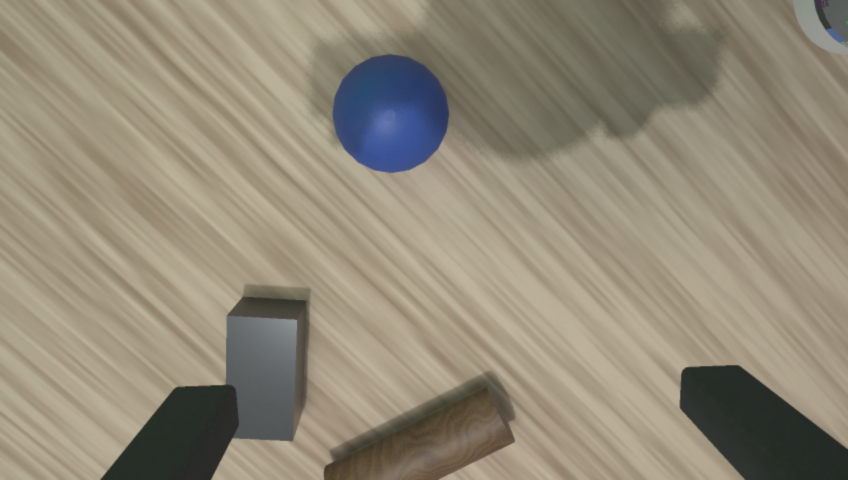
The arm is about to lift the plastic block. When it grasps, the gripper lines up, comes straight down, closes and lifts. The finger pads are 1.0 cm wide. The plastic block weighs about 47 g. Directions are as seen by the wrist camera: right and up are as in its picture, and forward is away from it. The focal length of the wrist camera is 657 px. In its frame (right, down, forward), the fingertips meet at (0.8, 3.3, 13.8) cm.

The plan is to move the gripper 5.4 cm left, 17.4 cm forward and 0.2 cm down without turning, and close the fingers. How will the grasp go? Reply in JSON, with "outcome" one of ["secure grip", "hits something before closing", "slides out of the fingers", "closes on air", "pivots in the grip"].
{"outcome": "slides out of the fingers"}

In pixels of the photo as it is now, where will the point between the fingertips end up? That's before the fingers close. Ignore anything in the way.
(327, 312)

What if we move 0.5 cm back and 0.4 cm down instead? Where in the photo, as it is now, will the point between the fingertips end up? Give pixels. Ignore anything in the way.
(462, 424)

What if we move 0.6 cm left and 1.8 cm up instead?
(429, 312)

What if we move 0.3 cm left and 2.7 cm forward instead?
(443, 371)

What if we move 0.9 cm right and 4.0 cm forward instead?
(484, 362)
